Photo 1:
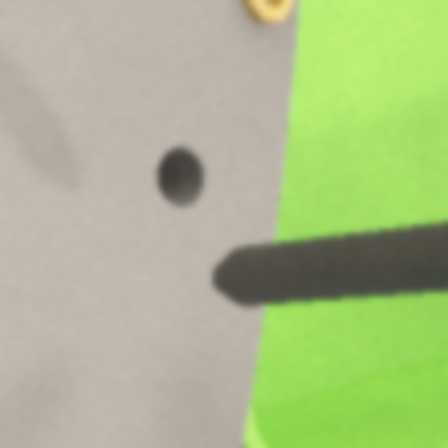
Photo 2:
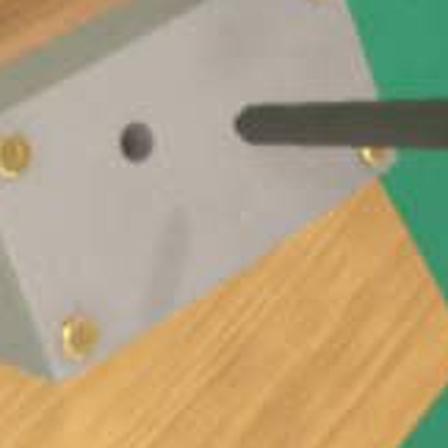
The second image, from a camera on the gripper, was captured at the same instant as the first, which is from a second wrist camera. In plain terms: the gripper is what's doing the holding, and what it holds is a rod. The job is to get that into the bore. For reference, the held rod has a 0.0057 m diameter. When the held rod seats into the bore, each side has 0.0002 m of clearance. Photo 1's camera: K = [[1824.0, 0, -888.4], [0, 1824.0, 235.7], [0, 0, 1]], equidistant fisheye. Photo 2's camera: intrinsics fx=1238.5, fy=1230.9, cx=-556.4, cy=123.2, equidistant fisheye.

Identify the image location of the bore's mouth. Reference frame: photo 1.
(181, 177)

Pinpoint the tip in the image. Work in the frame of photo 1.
(223, 278)

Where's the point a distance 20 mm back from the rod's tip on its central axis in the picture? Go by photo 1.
(358, 265)

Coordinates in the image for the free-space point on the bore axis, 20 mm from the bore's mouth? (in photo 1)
(294, 170)

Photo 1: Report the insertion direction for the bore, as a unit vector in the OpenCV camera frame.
[0.00, 0.00, 1.00]

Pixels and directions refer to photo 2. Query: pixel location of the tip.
(241, 124)

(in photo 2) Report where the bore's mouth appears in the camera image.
(137, 142)

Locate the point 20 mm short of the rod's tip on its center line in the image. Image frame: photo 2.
(317, 124)

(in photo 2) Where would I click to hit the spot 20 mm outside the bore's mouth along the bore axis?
(212, 144)

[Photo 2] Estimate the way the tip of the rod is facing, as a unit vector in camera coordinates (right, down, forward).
[0.09, 0.00, 1.00]

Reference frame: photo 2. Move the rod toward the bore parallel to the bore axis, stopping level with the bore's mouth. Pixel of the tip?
(192, 124)

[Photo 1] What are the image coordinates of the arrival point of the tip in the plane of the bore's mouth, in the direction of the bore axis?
(152, 275)

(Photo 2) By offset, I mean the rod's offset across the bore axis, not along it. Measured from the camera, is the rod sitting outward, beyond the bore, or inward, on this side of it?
Outward

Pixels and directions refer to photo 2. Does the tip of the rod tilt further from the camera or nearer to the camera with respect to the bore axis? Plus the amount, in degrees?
Further, 5.3°

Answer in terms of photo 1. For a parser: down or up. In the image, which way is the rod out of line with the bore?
down

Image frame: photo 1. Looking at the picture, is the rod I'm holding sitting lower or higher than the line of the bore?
lower
